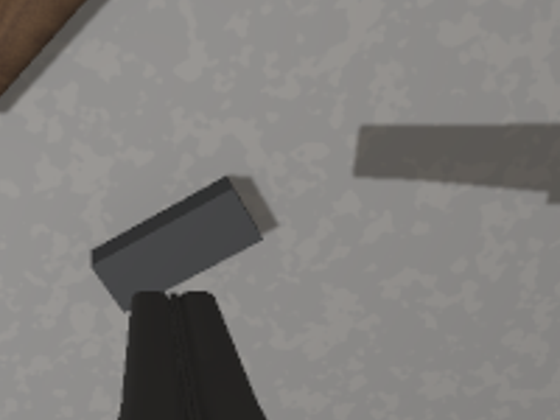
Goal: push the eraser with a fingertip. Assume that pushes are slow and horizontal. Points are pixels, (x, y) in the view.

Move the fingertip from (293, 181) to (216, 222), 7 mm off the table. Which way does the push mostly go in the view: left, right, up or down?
left

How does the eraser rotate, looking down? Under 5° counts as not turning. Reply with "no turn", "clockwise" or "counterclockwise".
no turn
